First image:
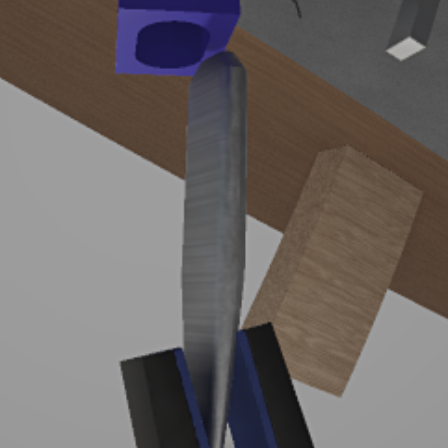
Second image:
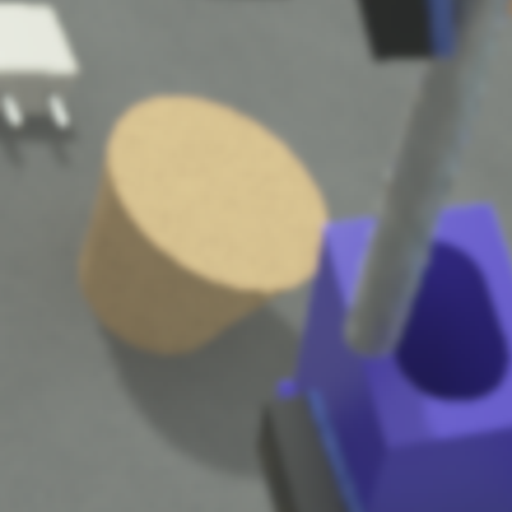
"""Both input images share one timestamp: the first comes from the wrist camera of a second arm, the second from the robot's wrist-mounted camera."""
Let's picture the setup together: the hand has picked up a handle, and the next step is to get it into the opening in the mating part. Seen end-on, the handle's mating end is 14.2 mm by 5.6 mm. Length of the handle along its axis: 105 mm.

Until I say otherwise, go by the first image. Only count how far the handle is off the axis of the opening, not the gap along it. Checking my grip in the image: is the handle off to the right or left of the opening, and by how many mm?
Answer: Right, 8.5 mm

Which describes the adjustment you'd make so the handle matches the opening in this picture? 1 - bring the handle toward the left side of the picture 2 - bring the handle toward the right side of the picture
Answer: 1

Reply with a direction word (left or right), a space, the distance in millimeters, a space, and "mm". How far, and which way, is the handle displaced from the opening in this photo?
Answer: right 8.5 mm

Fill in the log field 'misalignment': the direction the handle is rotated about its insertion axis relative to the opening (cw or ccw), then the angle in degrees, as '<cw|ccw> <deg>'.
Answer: cw 26

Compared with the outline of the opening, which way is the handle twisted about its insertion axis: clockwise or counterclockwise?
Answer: It's twisted clockwise.

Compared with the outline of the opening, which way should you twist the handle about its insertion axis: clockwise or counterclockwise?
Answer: Twist it counterclockwise.

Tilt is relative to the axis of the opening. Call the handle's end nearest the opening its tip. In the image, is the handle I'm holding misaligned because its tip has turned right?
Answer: Yes

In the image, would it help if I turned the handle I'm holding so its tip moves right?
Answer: No

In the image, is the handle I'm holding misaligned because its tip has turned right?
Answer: Yes

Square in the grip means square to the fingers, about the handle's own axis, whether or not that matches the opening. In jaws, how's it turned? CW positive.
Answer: +10°

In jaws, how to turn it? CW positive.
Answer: -10°
